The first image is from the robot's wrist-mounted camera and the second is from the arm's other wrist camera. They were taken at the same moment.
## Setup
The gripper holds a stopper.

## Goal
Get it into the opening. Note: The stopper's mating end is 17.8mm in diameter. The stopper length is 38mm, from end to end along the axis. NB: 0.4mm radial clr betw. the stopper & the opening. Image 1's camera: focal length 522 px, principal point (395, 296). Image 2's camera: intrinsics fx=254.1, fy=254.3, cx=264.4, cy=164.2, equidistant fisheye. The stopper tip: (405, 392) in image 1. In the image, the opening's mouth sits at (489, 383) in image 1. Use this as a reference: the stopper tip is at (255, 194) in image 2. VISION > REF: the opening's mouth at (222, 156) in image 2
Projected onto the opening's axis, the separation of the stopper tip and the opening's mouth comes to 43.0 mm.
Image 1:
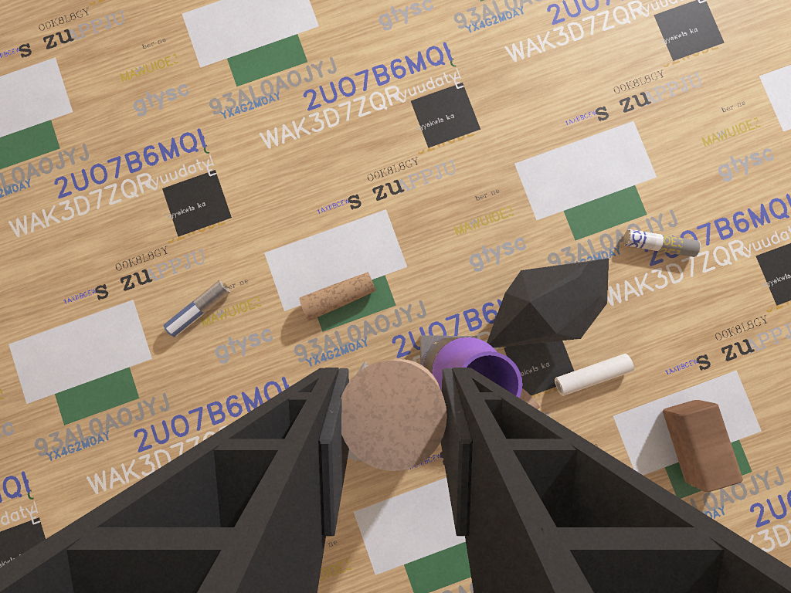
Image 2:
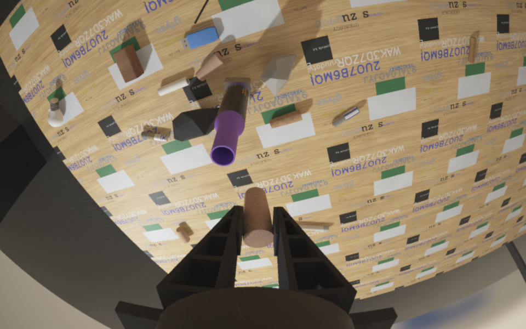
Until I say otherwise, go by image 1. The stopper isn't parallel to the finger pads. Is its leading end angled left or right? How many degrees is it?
4.6° right

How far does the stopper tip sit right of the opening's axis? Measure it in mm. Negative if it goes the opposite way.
-28.1

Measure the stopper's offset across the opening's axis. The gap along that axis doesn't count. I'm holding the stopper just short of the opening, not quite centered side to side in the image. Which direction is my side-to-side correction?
Rightward.

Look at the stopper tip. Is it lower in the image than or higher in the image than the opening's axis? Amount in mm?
1.6 mm higher

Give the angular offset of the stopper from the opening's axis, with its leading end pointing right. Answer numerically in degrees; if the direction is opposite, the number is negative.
4.2

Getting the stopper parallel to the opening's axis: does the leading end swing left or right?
Left
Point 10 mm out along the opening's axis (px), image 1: (495, 386)
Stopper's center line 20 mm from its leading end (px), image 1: (399, 402)
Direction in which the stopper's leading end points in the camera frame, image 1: [0.08, 0.08, 0.99]
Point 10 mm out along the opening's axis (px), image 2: (221, 163)
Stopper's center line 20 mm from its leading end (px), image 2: (256, 216)
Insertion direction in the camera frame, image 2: [-0.01, -0.61, 0.79]
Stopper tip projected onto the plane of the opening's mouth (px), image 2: (256, 158)
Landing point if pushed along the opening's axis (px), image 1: (403, 379)

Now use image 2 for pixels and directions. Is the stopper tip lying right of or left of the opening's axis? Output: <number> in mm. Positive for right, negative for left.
28.1
